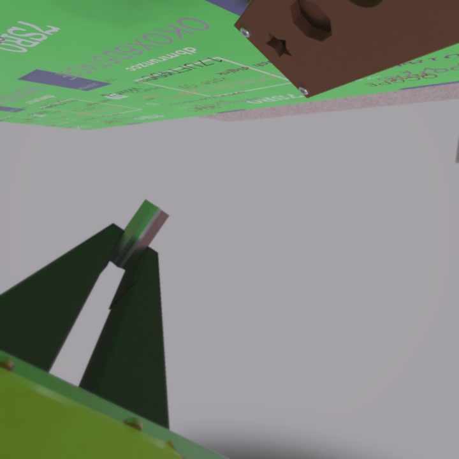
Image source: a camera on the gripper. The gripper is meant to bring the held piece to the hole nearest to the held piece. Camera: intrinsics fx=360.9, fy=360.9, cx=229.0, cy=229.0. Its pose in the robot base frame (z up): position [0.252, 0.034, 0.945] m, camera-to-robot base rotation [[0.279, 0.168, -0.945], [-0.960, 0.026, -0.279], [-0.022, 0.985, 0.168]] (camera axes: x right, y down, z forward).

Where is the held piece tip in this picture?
(156, 207)
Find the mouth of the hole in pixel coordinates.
(278, 45)
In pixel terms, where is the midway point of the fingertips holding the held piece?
(125, 249)
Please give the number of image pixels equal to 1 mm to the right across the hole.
2.4
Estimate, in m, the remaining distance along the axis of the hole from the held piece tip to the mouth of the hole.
0.085 m
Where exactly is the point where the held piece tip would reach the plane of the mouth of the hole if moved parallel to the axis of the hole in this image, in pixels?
(272, 50)
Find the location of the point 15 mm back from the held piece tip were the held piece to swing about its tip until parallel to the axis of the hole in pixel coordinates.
(136, 235)
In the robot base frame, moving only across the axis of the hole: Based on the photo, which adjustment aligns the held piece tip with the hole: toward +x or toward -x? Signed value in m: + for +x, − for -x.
0.006
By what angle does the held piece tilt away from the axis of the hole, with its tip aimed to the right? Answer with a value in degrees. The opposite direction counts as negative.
-2
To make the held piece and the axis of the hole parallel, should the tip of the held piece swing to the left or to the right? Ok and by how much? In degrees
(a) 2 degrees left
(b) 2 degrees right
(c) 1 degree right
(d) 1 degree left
b
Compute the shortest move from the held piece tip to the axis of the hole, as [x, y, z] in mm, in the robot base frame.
[6.4, 0.1, 0.0]
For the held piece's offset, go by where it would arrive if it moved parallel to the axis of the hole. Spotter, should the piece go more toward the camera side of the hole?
Yes
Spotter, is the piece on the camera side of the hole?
No
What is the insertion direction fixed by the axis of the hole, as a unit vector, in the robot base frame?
[0.00, -0.59, -0.80]
